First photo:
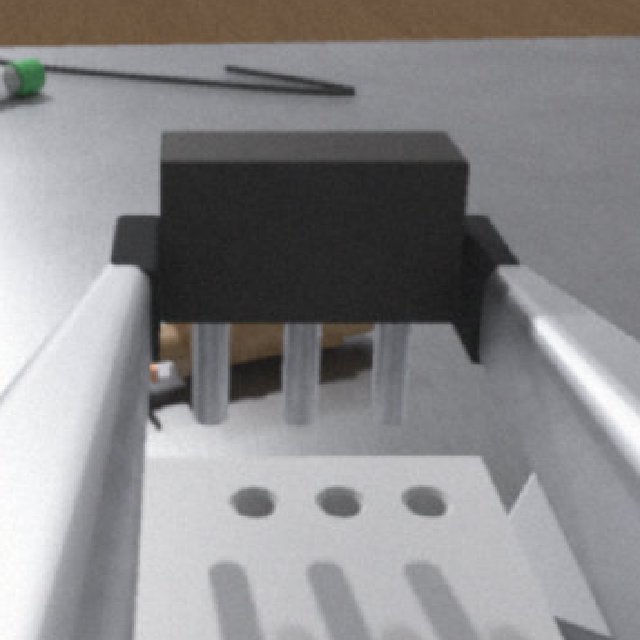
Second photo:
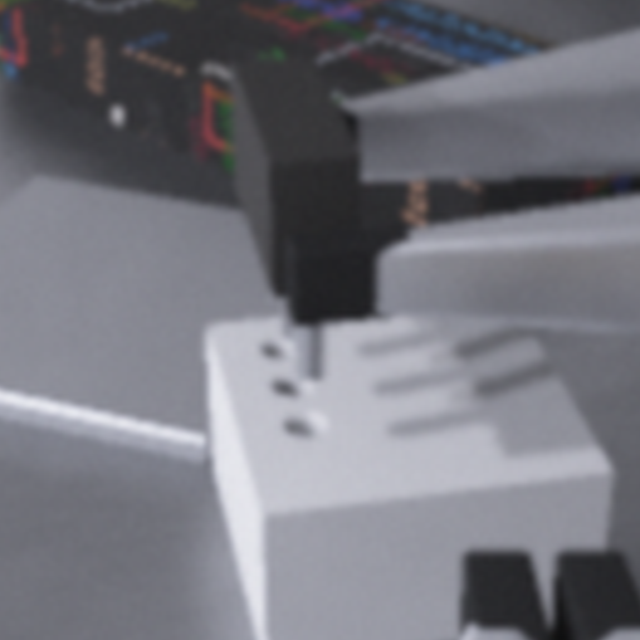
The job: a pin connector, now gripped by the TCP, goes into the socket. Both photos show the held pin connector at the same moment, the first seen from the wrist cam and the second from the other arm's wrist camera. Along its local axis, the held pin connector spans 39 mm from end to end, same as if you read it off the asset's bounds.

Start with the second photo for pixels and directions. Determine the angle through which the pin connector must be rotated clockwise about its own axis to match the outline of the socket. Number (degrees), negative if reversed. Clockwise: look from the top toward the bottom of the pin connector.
0

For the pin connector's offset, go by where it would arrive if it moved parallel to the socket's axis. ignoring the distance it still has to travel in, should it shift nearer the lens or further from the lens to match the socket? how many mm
further from the lens, 6 mm

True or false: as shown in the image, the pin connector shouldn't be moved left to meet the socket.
False

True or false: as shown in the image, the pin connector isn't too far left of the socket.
True
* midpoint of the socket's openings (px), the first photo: [341, 501]
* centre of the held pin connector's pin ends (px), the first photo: [299, 416]
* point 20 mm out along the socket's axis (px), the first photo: [347, 373]
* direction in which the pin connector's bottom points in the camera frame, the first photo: [0.00, 0.95, 0.31]
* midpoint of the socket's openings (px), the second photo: [292, 385]
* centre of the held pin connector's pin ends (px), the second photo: [296, 334]
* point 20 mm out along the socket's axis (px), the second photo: [290, 278]
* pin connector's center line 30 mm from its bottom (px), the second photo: [293, 159]
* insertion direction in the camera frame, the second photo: [-0.01, 0.82, 0.57]
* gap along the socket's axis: 13 mm
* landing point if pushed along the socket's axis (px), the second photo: [297, 405]
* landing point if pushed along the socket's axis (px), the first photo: [296, 501]
